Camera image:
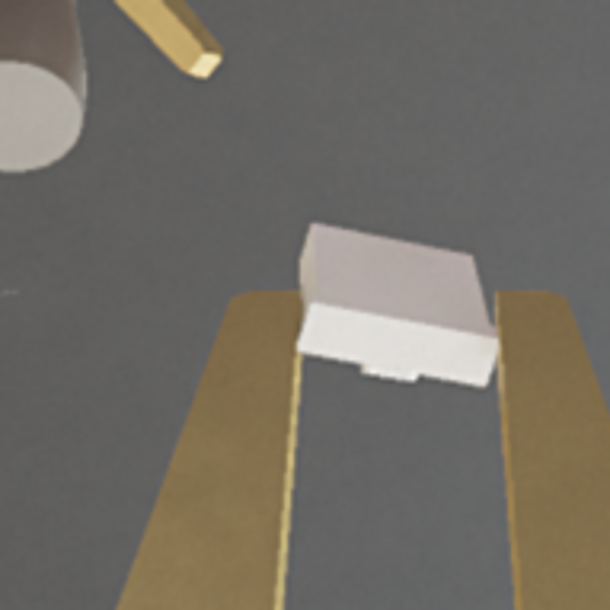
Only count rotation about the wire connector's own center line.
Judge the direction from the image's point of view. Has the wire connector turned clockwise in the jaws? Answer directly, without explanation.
Yes
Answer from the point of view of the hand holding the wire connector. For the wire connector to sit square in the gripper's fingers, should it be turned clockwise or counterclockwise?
Counterclockwise
